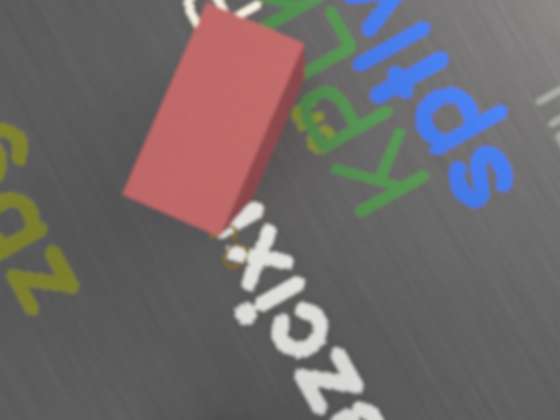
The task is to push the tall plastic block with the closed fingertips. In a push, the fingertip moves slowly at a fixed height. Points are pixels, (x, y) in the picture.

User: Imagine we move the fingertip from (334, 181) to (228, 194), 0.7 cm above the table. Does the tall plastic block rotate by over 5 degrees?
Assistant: Yes.
